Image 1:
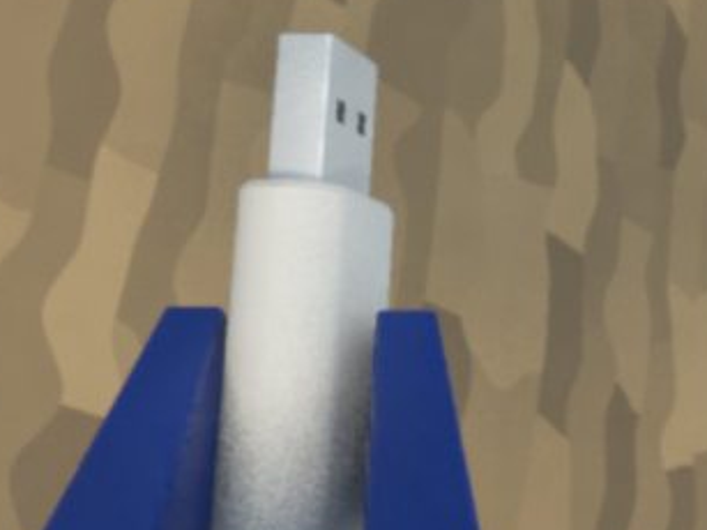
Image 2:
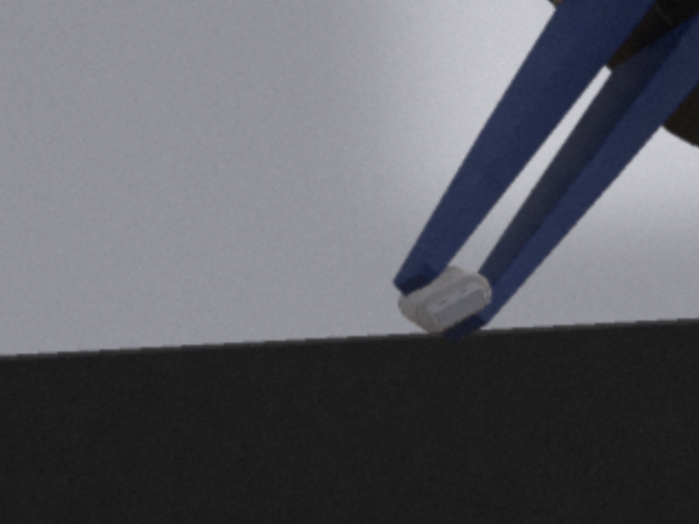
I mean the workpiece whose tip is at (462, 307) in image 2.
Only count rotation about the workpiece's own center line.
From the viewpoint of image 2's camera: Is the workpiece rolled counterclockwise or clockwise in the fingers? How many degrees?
16° clockwise
